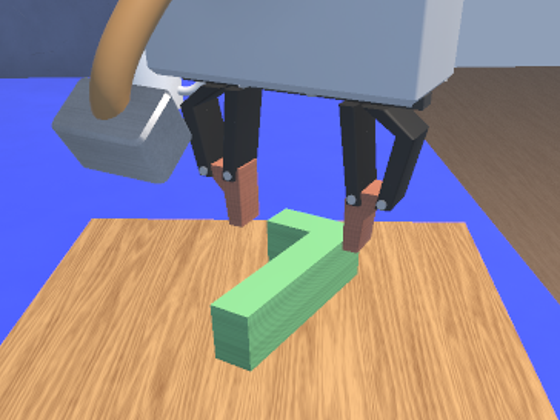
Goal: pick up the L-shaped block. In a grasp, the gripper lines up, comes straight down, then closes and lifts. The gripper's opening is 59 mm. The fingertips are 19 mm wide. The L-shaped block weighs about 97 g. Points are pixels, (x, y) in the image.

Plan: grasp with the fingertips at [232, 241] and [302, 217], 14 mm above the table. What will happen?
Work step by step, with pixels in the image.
Way in: clear.
Between the pads: nothing. They close 4 mm to the side of it.
Answer: The fingers miss it, and close on air.
